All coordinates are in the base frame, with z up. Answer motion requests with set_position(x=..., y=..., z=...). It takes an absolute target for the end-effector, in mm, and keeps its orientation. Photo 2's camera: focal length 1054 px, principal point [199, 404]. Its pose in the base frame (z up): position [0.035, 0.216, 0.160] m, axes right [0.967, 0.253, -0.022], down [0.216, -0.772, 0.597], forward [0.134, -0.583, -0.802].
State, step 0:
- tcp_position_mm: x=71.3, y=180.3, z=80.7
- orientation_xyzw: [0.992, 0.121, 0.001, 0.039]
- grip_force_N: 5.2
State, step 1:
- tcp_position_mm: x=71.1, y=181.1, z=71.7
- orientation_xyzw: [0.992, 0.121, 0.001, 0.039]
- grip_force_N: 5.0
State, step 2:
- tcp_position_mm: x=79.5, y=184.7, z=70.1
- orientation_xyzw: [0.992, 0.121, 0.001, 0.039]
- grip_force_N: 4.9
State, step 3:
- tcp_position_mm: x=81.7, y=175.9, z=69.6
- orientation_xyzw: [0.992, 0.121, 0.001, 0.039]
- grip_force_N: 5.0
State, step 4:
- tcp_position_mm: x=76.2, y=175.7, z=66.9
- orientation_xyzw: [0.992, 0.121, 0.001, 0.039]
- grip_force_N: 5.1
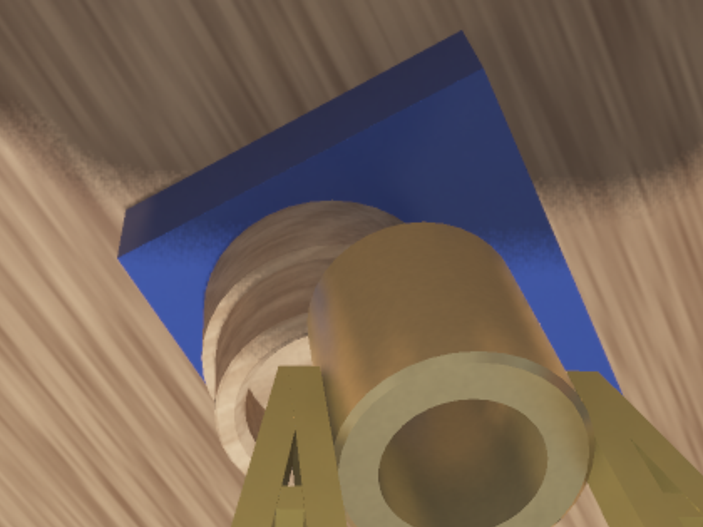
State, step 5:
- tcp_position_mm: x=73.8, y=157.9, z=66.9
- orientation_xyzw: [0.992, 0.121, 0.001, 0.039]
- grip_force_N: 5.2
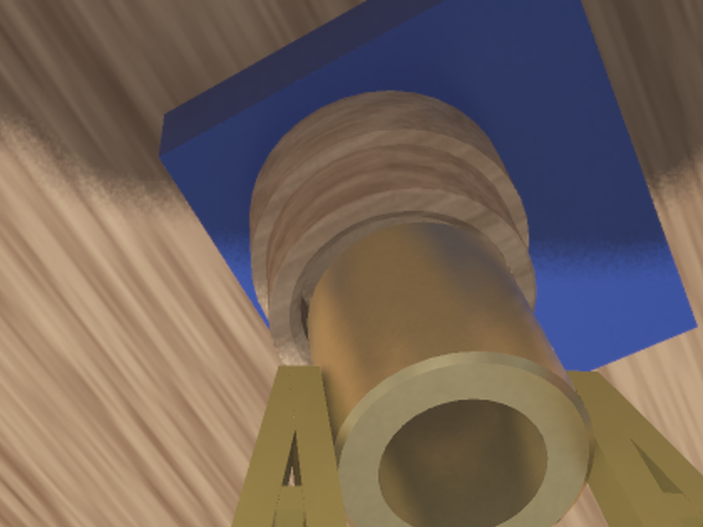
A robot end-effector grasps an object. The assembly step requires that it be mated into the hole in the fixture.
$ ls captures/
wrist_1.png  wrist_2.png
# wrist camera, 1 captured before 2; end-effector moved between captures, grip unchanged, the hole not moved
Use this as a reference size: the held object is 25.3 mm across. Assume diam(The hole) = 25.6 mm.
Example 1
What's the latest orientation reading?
[0.992, 0.121, 0.001, 0.039]
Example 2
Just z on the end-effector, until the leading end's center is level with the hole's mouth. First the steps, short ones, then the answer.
Now at x=73.8, y=157.9, z=66.9
Move by x=0.0, y=0.0, z=-7.1
x: 73.8 + 0.0 = 73.8
y: 157.9 + 0.0 = 157.9
z: 66.9 - 7.1 = 59.8
Final answer: set_position(x=73.8, y=157.9, z=59.8)
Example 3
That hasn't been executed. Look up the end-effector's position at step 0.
x=71.3, y=180.3, z=80.7
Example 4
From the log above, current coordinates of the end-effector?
x=73.8, y=157.9, z=66.9
